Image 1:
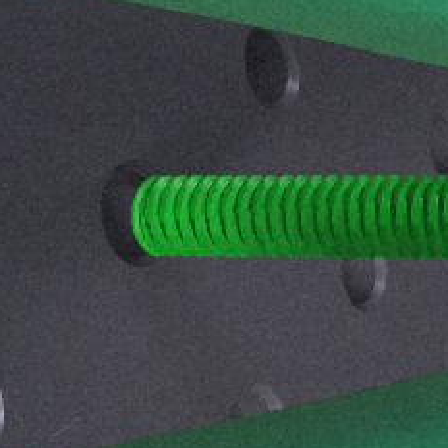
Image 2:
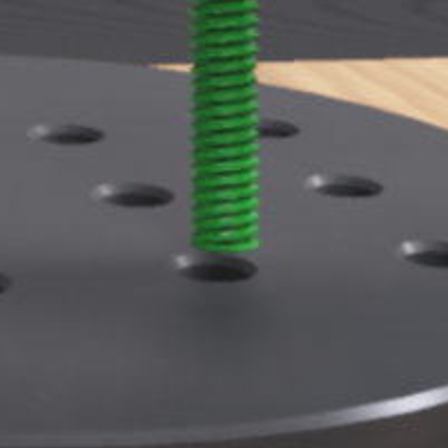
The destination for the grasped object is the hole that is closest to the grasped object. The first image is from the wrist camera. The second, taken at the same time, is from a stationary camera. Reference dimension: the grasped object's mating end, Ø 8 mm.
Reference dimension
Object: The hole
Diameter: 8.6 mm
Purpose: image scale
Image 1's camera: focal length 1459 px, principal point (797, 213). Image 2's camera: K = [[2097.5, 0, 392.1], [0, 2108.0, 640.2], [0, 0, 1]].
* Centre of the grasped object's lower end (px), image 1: (154, 215)
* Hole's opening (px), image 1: (139, 213)
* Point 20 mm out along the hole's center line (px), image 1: (322, 199)
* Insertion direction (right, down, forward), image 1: [-0.97, 0.07, 0.24]
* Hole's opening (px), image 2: (212, 267)
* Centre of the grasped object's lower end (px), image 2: (224, 246)
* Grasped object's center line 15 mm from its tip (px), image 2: (224, 112)
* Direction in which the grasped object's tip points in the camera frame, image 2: [-0.03, 0.92, 0.39]
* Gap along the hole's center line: 2.6 mm
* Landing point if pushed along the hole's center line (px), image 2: (223, 267)
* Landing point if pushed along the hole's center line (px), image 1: (131, 217)

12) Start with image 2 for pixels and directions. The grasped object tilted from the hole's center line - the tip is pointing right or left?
Right

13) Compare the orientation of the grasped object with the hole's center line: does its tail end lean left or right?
Left

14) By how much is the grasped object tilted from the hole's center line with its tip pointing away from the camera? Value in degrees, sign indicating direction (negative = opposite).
-5

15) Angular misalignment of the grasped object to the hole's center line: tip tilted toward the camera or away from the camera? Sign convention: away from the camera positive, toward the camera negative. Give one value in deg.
-5

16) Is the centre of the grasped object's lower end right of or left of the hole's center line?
Right

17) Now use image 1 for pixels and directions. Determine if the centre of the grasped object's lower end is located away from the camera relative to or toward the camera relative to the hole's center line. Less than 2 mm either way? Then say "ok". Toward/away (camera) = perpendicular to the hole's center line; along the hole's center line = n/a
ok

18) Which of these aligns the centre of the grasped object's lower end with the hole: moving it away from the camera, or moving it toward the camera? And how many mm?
1.2 mm away

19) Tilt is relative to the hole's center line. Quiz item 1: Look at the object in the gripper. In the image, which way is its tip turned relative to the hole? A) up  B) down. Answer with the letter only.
A

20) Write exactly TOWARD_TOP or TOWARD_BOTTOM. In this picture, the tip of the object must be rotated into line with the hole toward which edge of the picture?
TOWARD_BOTTOM
